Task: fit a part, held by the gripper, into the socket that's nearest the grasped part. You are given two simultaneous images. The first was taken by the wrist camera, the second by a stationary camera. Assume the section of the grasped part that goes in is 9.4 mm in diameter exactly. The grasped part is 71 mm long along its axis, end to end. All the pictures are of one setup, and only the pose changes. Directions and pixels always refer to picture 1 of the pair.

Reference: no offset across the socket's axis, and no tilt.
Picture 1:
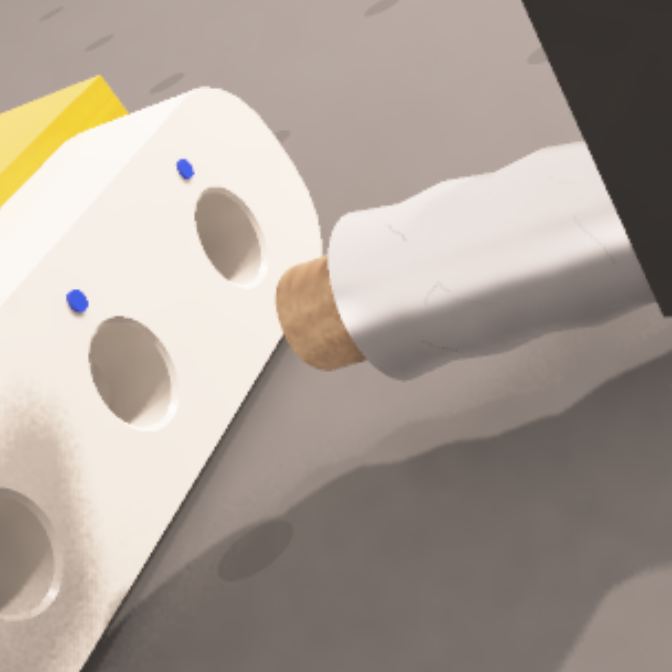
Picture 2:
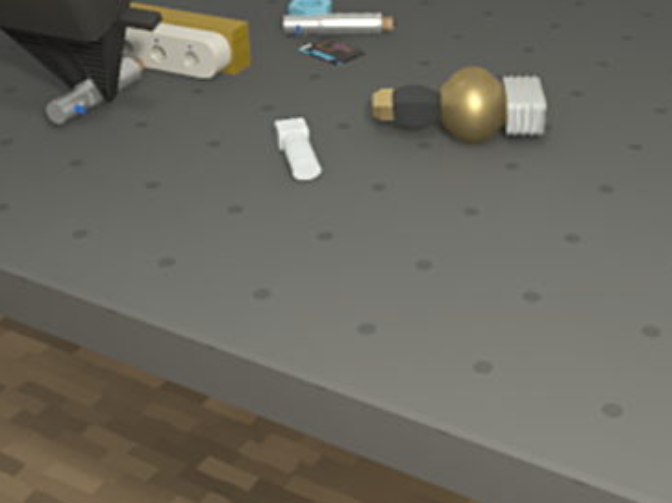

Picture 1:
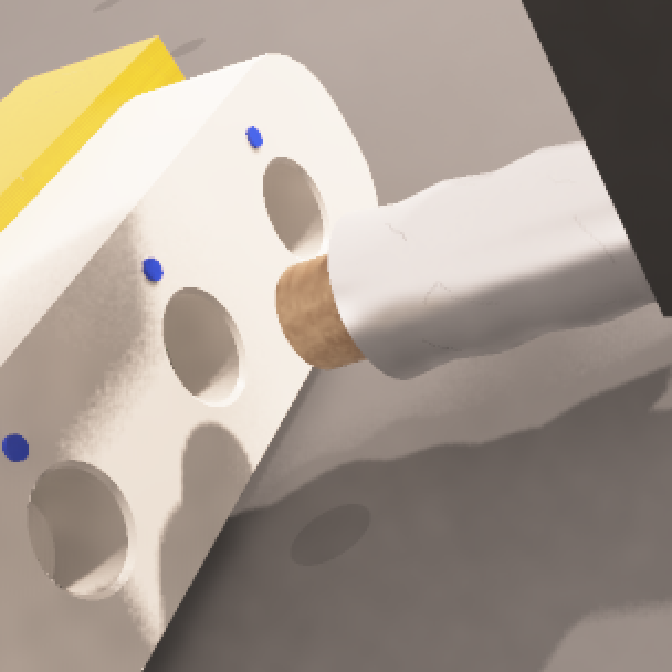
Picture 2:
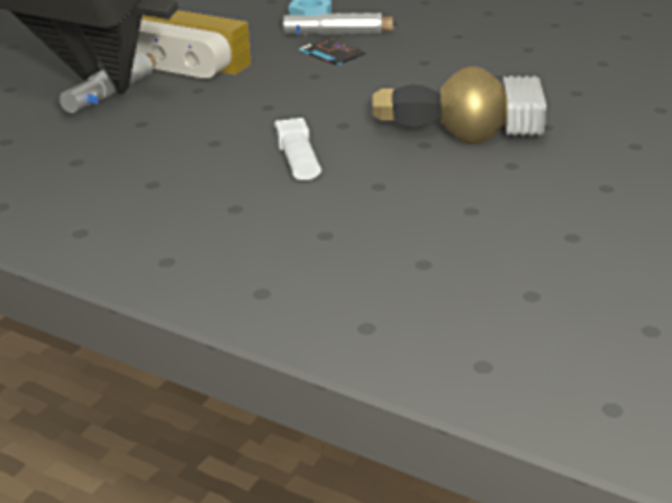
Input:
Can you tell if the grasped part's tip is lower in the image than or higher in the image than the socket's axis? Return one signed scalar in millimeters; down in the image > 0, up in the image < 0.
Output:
-0.2

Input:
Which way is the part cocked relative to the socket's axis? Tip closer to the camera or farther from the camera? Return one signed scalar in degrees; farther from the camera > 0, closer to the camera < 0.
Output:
1

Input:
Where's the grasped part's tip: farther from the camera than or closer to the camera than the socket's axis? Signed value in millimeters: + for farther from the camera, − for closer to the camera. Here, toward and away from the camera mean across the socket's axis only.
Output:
1.4
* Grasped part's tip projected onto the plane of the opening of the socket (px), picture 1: [215, 342]

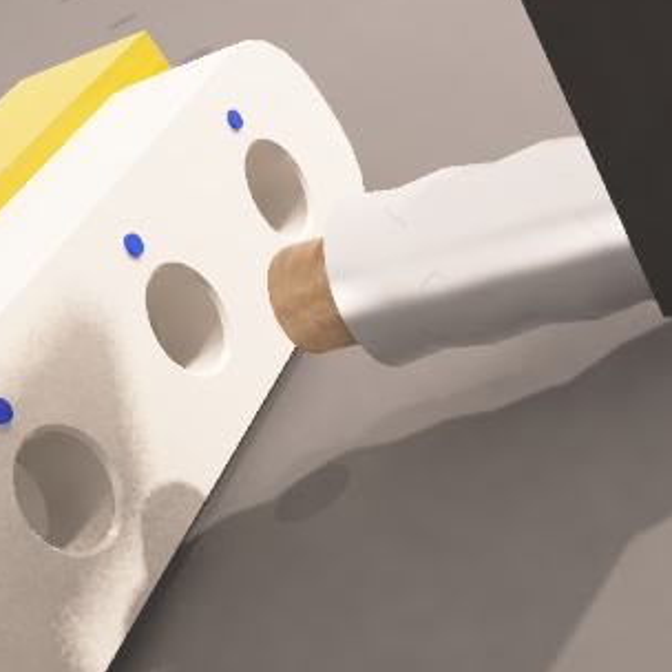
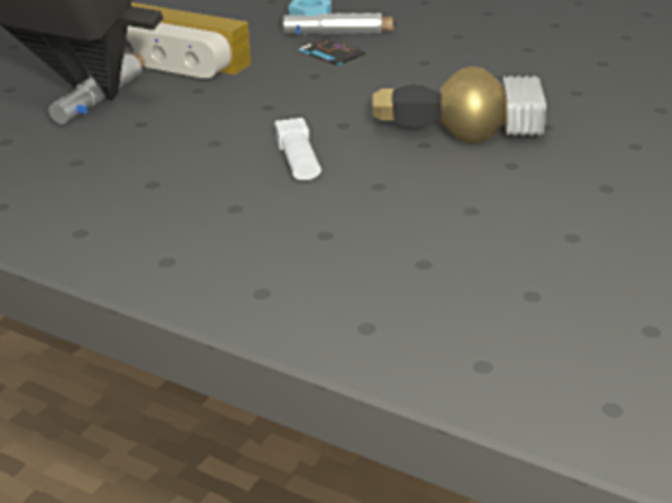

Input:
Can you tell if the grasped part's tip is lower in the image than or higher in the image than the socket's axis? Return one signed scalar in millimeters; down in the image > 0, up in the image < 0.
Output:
1.4

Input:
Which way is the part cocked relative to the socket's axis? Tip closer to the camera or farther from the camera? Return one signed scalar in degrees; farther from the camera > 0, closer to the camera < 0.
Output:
-1

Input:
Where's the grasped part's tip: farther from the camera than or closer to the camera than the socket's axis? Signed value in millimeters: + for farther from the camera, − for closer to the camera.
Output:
-3.4
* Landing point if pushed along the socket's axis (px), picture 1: [173, 341]

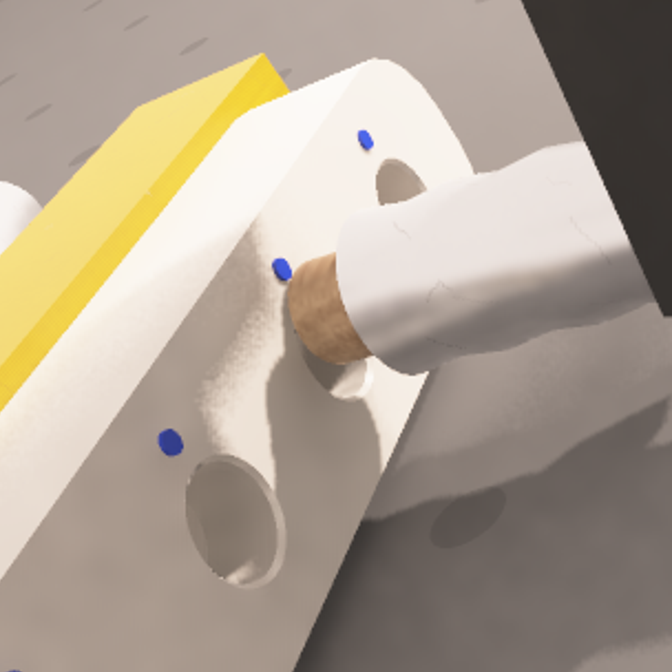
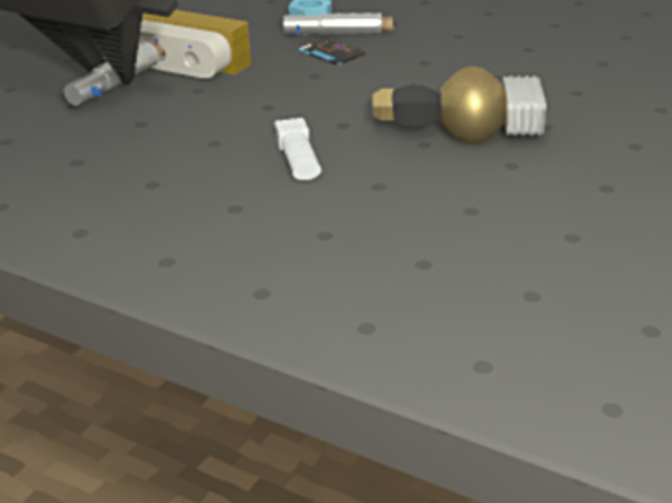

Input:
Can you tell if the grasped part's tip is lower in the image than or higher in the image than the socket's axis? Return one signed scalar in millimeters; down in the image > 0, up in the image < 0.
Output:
-2.8

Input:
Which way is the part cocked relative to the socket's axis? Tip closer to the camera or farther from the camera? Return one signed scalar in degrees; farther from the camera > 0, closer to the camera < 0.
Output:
3

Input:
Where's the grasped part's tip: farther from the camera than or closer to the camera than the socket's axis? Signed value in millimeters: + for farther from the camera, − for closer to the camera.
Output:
-1.0
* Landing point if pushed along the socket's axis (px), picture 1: [317, 316]
